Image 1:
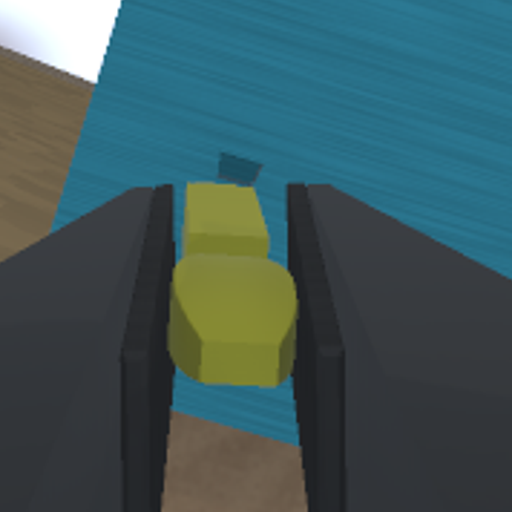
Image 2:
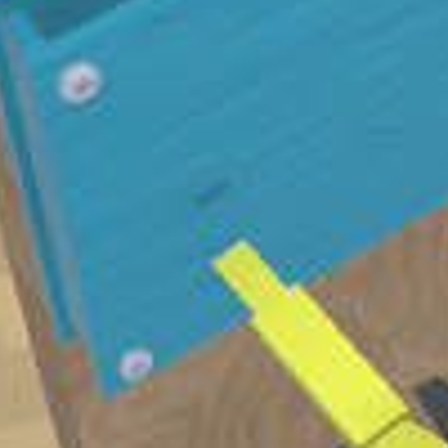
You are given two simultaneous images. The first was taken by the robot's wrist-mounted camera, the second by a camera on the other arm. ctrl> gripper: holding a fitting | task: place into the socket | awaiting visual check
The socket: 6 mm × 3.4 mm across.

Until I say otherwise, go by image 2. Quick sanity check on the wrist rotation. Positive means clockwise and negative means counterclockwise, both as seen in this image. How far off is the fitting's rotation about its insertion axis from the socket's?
-13°

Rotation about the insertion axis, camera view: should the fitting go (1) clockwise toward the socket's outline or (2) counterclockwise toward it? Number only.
1

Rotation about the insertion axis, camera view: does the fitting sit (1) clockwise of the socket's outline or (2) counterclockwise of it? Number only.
2

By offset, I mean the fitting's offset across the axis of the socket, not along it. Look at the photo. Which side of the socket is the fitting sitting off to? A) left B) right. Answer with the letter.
A

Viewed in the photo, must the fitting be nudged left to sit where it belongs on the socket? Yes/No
No

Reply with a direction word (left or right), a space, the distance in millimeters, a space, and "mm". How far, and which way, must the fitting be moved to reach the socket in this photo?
right 3.2 mm

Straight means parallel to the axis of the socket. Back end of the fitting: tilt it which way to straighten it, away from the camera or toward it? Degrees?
Away from the camera, 2°

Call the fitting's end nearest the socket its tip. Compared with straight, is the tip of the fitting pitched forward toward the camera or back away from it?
The tip is pitched back away from the camera.

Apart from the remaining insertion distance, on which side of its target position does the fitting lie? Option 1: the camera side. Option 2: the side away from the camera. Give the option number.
2

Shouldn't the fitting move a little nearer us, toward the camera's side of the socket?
Yes

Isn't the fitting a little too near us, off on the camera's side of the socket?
No
